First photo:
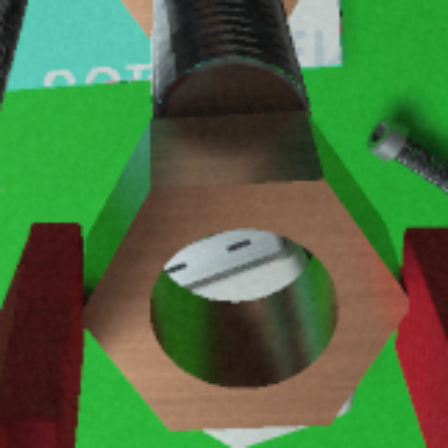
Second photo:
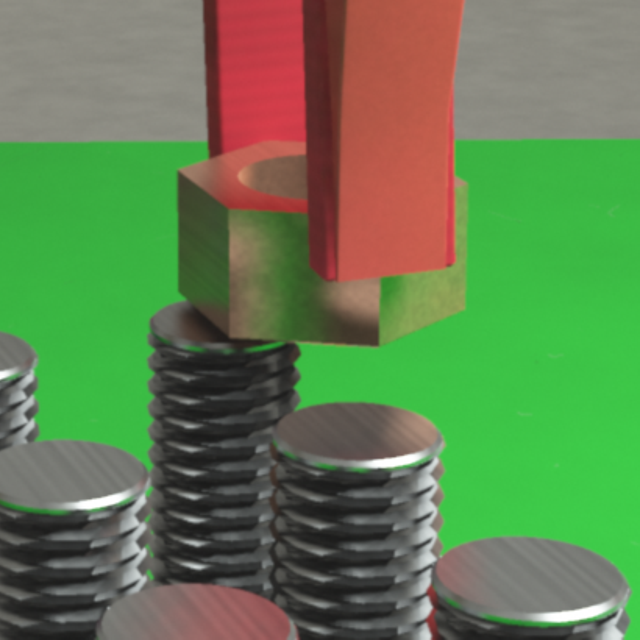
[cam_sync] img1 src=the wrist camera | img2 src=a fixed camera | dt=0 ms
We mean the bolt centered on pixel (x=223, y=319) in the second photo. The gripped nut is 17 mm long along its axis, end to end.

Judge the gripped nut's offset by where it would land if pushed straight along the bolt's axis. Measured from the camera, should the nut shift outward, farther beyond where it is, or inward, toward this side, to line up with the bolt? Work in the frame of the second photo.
Inward
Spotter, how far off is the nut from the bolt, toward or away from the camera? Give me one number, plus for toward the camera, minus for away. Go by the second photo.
-4.3 mm
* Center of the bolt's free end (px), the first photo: x=233, y=132
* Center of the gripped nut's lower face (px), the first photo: x=234, y=229
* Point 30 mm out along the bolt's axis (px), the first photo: x=252, y=272
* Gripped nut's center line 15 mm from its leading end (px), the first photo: x=242, y=300
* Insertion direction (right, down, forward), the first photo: [0.05, -0.35, 0.93]
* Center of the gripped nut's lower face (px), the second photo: x=319, y=302
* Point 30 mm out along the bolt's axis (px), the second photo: x=223, y=94
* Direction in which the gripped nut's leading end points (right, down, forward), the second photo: [0.03, 0.97, 0.24]
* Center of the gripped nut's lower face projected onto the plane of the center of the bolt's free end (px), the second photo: x=319, y=310
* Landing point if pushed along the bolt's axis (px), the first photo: x=233, y=225
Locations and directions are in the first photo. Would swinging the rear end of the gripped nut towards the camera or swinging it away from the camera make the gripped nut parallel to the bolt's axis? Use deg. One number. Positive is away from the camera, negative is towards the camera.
0.0
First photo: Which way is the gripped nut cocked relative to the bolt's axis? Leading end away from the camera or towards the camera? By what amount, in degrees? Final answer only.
0.0 deg
